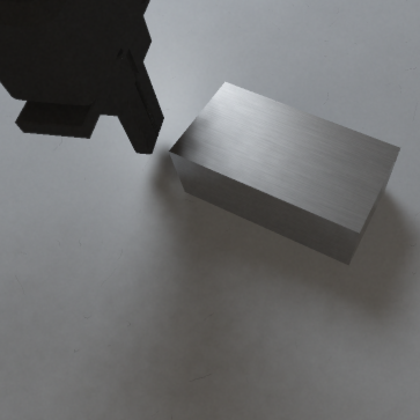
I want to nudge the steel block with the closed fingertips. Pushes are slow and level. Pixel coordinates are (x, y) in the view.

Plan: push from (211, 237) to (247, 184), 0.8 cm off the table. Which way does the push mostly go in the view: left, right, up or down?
up

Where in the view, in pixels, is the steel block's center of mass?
(285, 171)

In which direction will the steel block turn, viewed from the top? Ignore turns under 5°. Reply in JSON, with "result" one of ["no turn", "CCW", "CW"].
{"result": "CW"}
